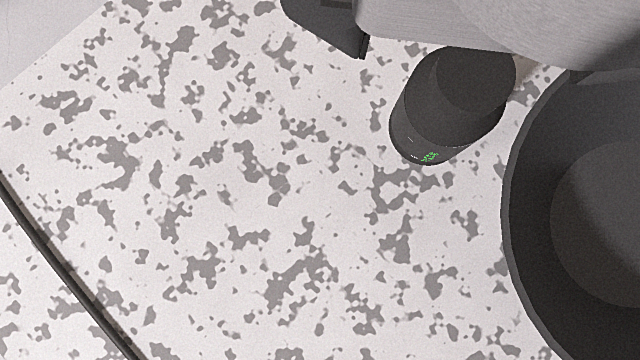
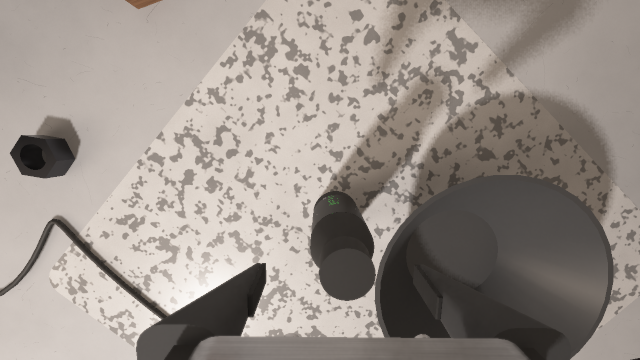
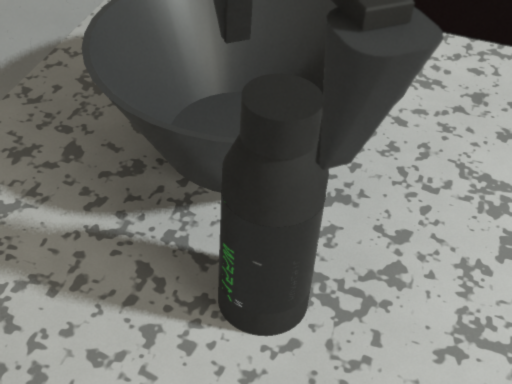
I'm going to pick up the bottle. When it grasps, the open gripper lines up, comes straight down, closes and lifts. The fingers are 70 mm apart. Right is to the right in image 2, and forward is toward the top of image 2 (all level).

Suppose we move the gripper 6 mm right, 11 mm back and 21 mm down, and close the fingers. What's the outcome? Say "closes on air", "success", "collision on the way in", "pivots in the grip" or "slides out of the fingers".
success

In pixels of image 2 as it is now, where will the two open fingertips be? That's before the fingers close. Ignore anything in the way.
(285, 270) and (410, 272)

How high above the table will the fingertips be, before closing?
91 mm

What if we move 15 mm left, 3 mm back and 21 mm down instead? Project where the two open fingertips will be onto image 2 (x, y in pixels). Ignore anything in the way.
(246, 258) and (372, 259)

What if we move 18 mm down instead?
(272, 255) and (402, 256)

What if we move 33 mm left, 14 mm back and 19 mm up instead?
(180, 327) and (348, 329)

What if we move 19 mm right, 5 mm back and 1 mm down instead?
(305, 279) and (450, 281)
